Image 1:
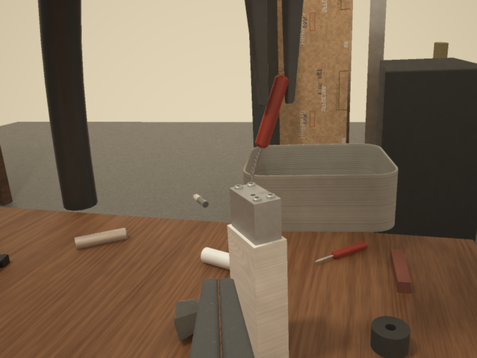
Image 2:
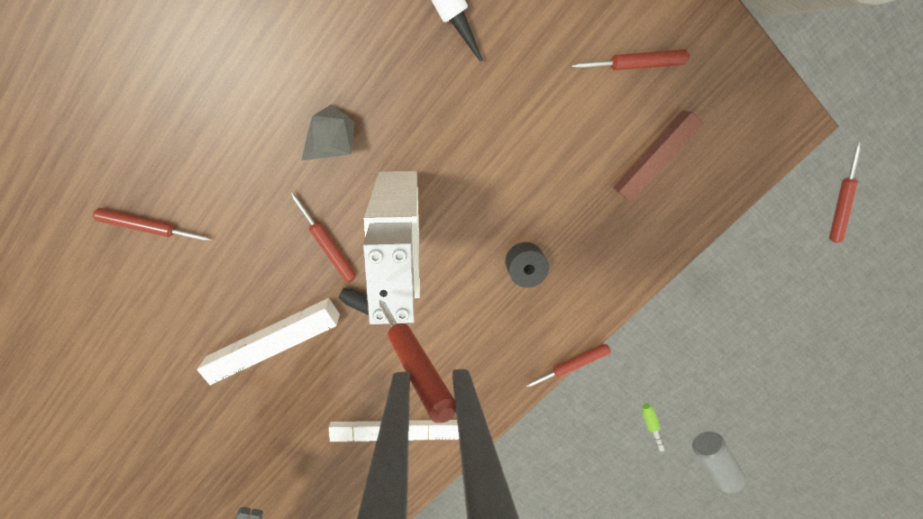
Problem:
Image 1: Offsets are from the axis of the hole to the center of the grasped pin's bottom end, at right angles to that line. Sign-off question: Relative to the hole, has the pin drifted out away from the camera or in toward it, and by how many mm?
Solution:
Out away from the camera, 1.1 mm

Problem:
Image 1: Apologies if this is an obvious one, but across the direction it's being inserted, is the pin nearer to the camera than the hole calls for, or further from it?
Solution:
further

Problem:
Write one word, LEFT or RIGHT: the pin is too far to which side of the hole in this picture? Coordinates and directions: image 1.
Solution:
LEFT

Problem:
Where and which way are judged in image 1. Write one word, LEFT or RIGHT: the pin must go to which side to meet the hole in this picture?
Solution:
RIGHT

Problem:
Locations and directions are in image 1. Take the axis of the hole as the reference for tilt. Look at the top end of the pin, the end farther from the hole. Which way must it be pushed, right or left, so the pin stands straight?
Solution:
Left

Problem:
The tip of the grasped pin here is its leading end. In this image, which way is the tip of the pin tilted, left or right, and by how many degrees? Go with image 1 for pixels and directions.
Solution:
Left, 19 degrees

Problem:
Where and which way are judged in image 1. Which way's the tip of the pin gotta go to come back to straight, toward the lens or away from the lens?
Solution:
Away

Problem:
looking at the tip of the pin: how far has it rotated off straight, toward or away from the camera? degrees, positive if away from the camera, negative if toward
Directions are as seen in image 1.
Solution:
-6°

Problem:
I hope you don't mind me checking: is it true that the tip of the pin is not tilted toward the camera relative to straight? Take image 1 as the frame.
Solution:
No
